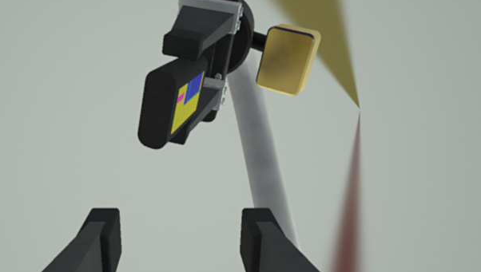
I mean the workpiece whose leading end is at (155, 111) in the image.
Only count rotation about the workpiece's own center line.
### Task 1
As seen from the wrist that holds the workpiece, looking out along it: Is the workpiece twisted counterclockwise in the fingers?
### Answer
Yes
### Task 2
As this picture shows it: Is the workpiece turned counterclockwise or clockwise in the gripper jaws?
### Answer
Clockwise
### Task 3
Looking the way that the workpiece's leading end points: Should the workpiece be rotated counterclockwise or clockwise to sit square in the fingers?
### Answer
Clockwise
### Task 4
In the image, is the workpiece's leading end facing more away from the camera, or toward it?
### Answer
Toward
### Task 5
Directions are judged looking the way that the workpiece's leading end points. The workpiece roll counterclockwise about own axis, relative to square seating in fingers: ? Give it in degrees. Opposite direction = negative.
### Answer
2.8
